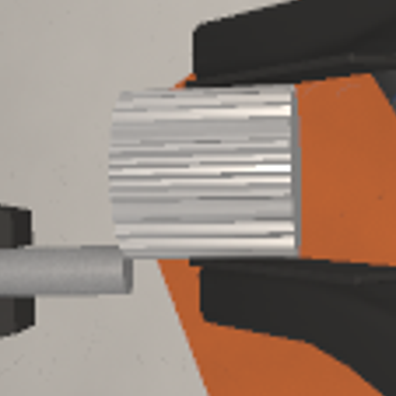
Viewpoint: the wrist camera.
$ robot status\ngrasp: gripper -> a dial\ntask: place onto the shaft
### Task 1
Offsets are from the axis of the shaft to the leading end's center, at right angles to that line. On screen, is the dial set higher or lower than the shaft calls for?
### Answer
higher
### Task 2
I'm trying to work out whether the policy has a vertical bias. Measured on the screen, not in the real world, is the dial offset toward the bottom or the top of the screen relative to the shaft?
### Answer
Top
